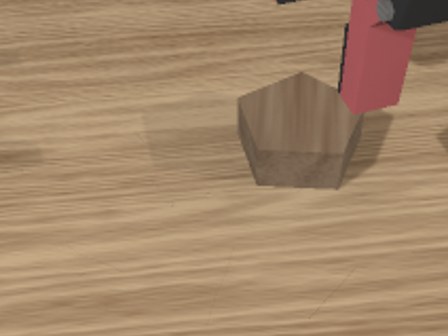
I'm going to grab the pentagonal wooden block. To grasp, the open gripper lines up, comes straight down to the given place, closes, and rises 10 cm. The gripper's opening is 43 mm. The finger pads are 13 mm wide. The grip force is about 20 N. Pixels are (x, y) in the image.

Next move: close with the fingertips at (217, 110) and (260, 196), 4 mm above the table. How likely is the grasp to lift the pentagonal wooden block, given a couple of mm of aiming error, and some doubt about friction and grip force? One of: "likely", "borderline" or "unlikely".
borderline
